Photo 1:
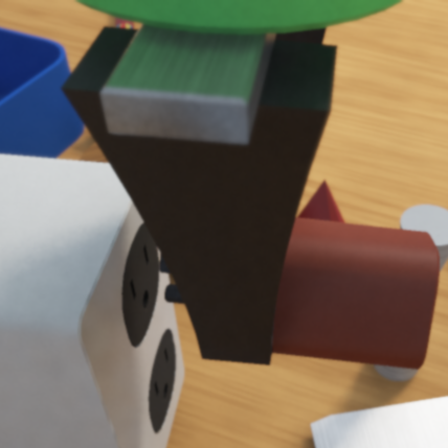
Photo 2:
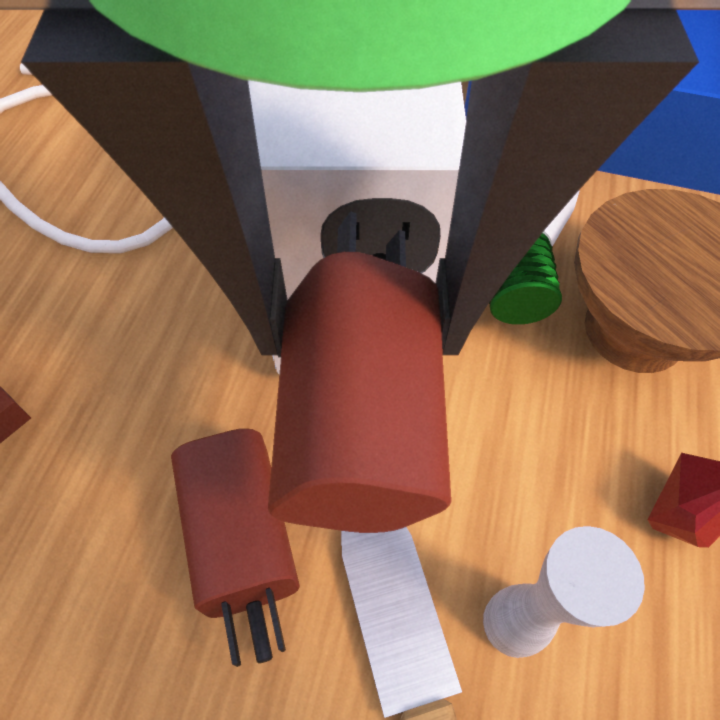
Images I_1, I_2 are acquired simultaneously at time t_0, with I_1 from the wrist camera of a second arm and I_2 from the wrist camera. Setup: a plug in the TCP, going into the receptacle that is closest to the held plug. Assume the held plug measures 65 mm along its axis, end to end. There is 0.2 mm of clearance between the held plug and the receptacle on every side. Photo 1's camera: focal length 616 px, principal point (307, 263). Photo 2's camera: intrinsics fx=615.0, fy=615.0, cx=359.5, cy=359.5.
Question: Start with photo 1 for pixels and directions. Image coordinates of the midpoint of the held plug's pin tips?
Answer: (166, 270)
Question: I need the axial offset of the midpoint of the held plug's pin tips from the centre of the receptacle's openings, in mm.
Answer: 9.2 mm
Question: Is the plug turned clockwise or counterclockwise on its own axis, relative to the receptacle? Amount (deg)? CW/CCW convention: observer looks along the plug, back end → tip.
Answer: Clockwise, 28°
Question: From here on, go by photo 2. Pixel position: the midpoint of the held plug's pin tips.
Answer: (361, 241)
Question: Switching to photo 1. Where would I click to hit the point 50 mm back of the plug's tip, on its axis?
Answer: (365, 292)
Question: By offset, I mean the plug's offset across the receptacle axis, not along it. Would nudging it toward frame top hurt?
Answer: Yes
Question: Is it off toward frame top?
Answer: Yes
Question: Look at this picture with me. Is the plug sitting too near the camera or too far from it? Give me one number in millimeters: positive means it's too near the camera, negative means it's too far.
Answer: +12.2 mm
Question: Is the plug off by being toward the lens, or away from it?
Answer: Toward the lens, 12.2 mm.
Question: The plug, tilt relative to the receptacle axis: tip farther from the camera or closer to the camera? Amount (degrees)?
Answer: 0°
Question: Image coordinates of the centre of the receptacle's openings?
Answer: (142, 284)
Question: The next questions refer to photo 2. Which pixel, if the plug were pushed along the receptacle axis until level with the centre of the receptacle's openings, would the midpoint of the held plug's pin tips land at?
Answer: (361, 212)
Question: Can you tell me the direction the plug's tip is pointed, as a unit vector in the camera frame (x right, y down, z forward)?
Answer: [0.01, -0.87, 0.49]
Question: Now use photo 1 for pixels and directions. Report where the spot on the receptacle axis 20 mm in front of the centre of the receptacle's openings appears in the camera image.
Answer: (216, 291)
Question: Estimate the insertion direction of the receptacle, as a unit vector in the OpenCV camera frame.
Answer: [-1.00, -0.09, 0.02]
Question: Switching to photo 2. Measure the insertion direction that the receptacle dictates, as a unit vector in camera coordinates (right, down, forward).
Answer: [0.00, -0.86, 0.50]
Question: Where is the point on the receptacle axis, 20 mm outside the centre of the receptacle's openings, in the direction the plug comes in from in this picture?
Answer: (381, 307)
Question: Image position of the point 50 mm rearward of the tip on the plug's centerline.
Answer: (358, 437)
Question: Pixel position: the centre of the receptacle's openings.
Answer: (380, 244)
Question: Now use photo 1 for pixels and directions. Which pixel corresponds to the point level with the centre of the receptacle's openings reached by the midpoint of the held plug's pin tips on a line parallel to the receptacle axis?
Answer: (130, 267)
